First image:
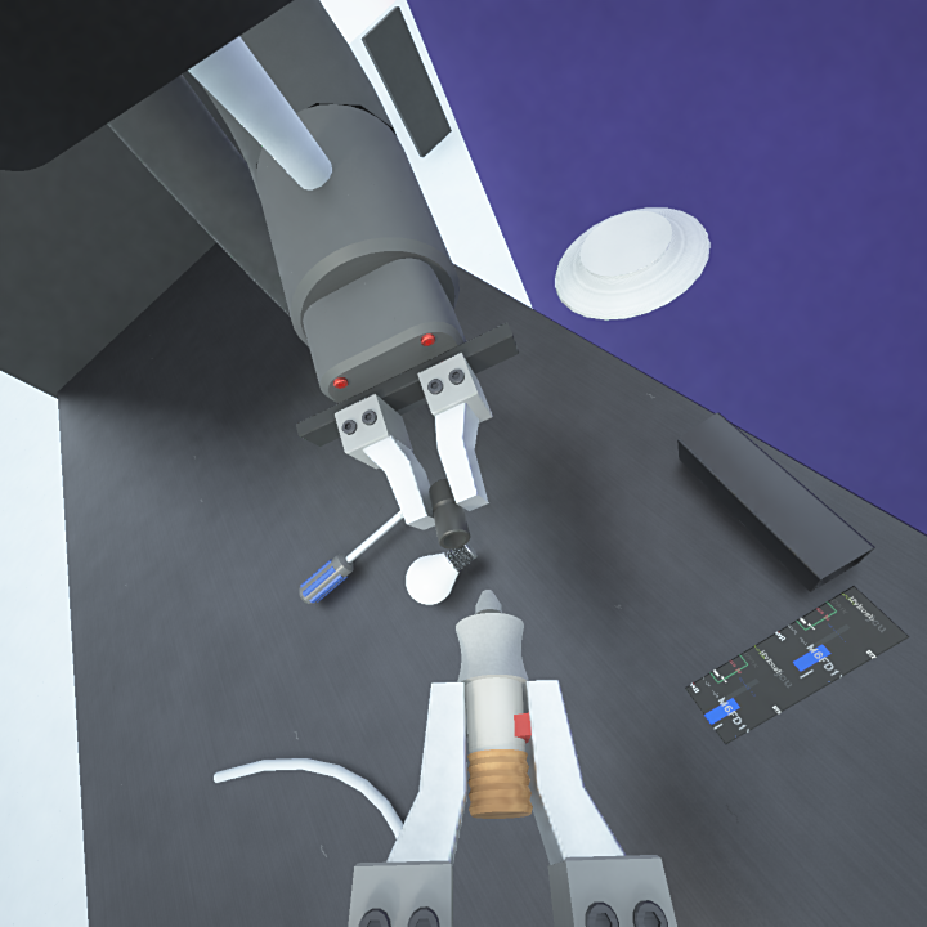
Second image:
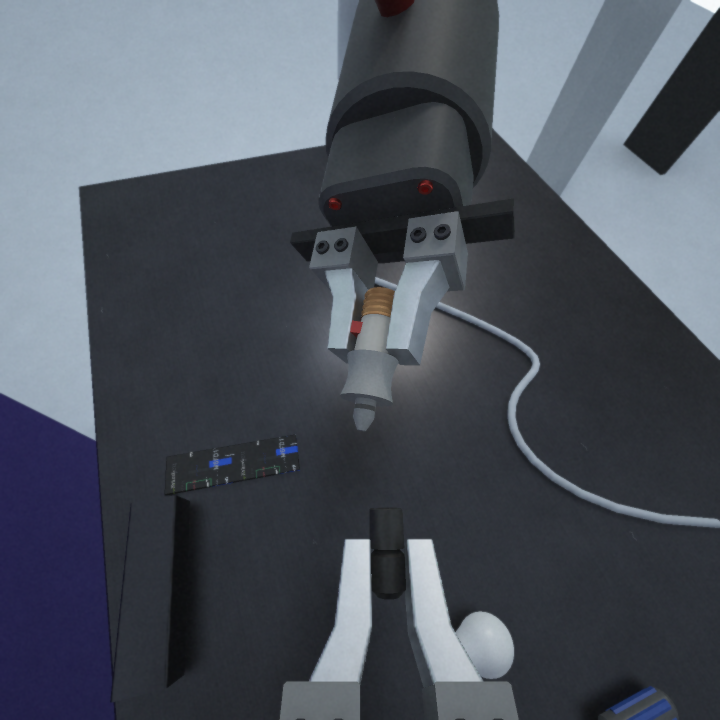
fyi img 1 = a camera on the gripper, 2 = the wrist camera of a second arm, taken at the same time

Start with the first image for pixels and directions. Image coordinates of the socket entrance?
[454, 540]

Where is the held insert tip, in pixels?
[487, 592]

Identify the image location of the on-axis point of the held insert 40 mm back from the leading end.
[497, 760]

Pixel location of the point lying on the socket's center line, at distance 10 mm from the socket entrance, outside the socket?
[460, 567]

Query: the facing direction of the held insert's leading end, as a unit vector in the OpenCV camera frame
[-0.02, -0.73, 0.68]

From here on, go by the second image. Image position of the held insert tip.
[361, 430]

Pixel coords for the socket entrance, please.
[385, 508]

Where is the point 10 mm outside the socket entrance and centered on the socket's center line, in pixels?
[384, 475]

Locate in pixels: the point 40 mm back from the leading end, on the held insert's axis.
[378, 319]

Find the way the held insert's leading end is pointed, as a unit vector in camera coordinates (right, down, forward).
[-0.16, 0.94, -0.30]

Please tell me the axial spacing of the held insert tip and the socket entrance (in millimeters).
23.7 mm

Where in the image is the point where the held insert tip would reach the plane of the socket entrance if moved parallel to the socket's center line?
[362, 508]

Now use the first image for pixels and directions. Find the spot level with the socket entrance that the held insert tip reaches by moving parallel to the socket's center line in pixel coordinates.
[470, 524]

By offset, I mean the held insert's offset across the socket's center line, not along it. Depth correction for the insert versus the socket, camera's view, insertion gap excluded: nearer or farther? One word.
farther

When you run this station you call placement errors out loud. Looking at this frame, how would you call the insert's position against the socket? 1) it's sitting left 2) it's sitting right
2

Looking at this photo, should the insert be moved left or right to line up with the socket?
It should be moved left.
